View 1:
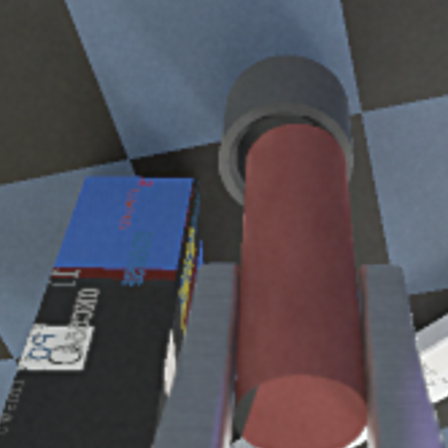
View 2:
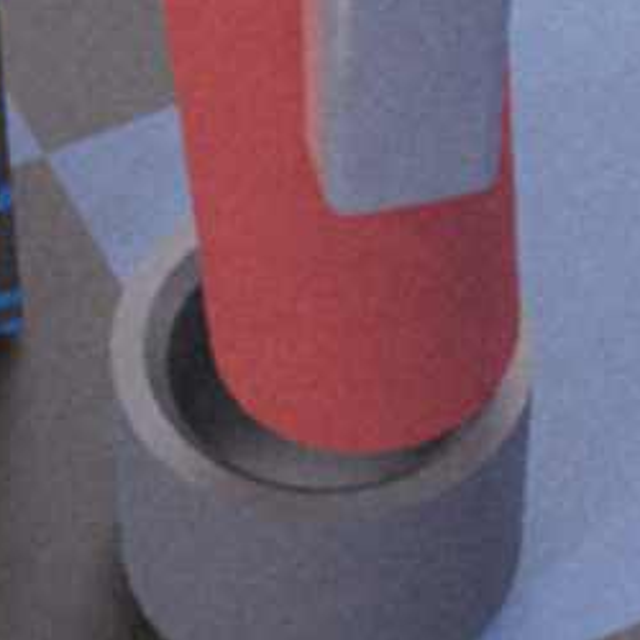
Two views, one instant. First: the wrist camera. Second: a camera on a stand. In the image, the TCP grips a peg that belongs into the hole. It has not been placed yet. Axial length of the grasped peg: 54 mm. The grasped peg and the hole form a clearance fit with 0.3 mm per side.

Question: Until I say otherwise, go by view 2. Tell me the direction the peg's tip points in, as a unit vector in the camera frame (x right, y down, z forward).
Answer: [0.07, 0.62, 0.78]
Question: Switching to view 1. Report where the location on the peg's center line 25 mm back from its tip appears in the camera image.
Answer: (298, 265)
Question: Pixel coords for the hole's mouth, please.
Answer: (285, 164)
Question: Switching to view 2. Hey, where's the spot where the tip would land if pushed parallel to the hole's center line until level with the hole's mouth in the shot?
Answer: (364, 364)
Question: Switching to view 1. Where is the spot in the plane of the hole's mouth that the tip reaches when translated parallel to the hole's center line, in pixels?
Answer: (296, 154)
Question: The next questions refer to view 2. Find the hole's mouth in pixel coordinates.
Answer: (322, 344)
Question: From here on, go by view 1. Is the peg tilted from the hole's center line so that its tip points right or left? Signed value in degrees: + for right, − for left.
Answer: -1
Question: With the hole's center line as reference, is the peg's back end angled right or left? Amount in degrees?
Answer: 1° right
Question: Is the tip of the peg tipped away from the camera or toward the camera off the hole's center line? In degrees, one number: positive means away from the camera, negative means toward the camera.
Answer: -4
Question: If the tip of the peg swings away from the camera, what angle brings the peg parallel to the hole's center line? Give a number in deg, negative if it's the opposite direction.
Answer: 4
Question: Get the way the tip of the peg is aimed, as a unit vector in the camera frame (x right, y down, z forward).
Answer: [0.01, -0.72, 0.70]
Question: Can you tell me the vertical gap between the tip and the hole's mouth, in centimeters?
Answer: 0.40
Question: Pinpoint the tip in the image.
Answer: (296, 166)
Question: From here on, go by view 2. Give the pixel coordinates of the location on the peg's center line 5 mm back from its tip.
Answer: (360, 268)
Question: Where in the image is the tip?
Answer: (365, 321)
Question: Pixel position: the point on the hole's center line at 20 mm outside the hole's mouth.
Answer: (324, 116)
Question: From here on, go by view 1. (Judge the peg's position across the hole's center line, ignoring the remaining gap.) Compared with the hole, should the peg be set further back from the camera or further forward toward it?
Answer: Further back
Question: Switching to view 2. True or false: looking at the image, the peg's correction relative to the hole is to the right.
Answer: False
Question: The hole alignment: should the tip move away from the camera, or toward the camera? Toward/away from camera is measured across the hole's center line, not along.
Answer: away
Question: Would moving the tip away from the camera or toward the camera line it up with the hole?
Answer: away
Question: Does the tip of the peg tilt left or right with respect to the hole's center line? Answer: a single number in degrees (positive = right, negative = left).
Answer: 4
